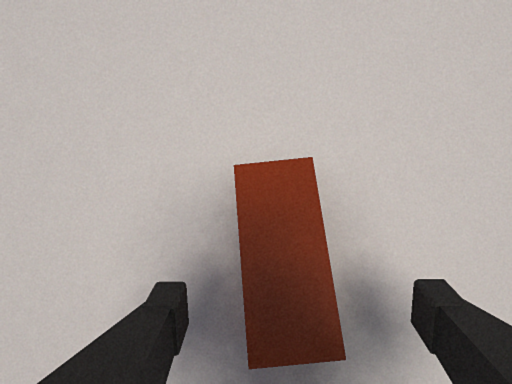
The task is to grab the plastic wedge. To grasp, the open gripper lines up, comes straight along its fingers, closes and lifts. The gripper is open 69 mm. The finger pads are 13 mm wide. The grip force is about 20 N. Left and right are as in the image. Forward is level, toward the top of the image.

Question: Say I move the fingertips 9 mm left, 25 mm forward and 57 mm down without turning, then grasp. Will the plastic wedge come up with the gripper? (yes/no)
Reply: no
